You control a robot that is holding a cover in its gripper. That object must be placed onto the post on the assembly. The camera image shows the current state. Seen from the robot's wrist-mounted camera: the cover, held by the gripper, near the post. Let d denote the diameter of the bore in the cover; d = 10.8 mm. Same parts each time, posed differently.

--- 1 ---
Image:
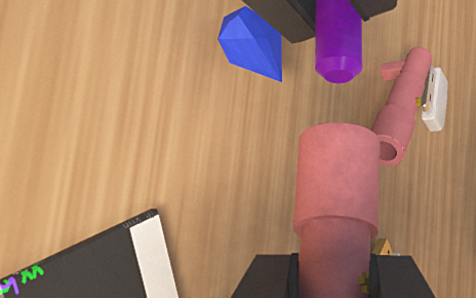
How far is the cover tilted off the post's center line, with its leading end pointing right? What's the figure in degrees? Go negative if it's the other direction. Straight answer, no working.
2

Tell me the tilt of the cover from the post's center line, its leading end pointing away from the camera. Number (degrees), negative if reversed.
4

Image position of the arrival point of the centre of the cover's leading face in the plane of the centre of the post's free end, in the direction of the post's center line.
(339, 83)

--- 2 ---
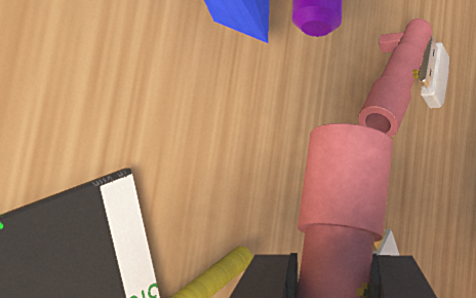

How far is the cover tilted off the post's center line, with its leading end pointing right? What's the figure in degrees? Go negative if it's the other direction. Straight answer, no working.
5

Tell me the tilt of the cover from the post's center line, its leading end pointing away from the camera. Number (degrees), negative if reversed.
-3

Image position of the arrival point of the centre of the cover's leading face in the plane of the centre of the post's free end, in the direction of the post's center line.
(354, 51)

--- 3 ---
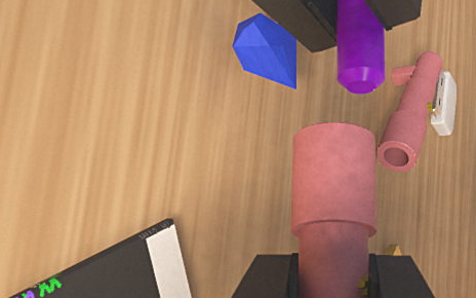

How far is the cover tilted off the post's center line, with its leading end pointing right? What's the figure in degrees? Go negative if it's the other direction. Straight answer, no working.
0

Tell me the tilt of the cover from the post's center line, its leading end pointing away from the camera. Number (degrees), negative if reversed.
0

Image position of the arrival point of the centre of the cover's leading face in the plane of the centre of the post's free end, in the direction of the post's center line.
(334, 92)

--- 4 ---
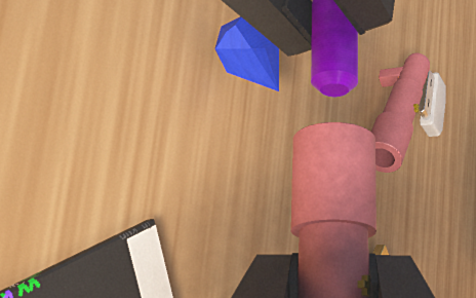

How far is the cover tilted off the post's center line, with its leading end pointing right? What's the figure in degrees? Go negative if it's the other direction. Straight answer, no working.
0

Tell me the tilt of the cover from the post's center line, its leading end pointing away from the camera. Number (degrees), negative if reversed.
0

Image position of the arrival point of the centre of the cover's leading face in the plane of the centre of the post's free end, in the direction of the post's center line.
(334, 90)

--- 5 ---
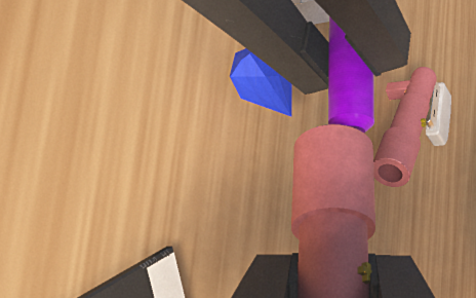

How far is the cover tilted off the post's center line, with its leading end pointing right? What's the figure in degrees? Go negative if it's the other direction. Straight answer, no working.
0

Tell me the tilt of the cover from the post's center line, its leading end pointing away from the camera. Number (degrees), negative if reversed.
14

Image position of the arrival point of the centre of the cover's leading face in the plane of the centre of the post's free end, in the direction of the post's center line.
(333, 129)
